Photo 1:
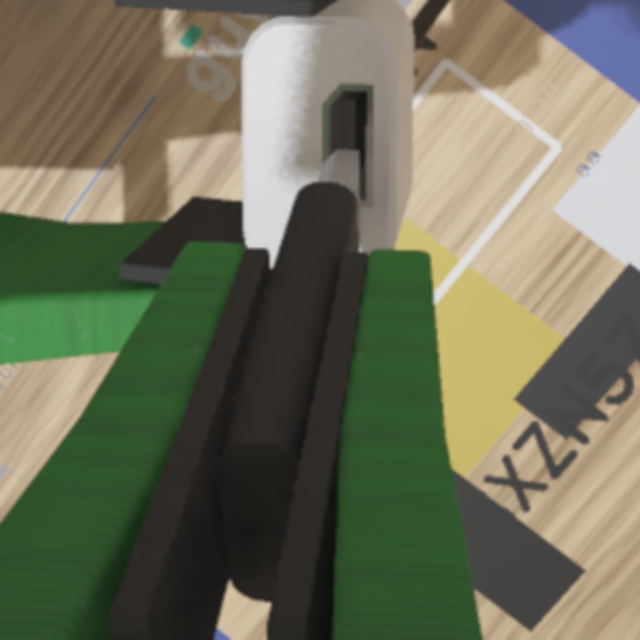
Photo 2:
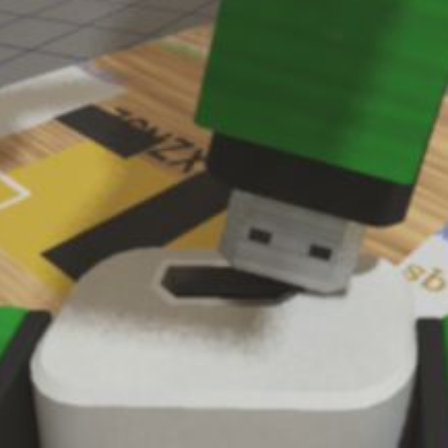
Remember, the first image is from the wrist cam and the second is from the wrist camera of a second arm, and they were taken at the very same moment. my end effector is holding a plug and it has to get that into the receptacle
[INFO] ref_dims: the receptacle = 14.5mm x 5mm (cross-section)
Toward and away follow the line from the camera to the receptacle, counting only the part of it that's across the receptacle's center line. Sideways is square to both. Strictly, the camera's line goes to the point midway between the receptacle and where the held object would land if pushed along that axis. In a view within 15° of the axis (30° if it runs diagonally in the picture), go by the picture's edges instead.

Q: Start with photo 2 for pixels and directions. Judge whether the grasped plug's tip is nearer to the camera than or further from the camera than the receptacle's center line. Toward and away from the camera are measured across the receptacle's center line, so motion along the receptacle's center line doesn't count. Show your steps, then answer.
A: Photo 2: tip at (283, 268), receptacle at (230, 282)
Photo 1: tip at (342, 194), receptacle at (348, 144)
Let g be the gap along the axis, d the offset away from photo 2's camera, and s the offset to the right in photo 2
s ≈ 5.4 mm
In photo 2 it looks 0.6 mm out along the axis: 0.79 g + 0.62 d - 0.03 s = 0.6
In photo 1 it looks 5.4 mm out along the axis: 0.45 g - 0.56 d + 0.7 s = 5.4
Solving: g = 2.0 mm, d = -1.3 mm
So: Nearer

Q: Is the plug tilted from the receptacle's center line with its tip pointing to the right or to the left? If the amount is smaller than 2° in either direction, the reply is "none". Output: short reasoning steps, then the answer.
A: Tip at (283, 268)
10 mm back along its center line: (307, 181)
If it were straight, that would be at (281, 181)
The difference has a component of 26.7 px to the right
At about 10.08 px/mm, that's 26.7 / 10.08 = 2.6 mm
Its tail end leans asin(2.6 / 10) = 15° that way, so its tip points to the left
So: Left
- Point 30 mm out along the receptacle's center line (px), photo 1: (267, 292)
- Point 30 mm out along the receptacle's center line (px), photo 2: (219, 7)
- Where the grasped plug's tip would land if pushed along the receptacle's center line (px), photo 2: (283, 285)
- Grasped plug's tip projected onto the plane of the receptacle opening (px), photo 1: (346, 186)

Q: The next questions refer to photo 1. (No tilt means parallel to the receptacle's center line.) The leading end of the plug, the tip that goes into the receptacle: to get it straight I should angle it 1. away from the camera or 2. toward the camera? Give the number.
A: 1

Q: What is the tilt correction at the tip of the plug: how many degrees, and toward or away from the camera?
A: 12° away from the camera
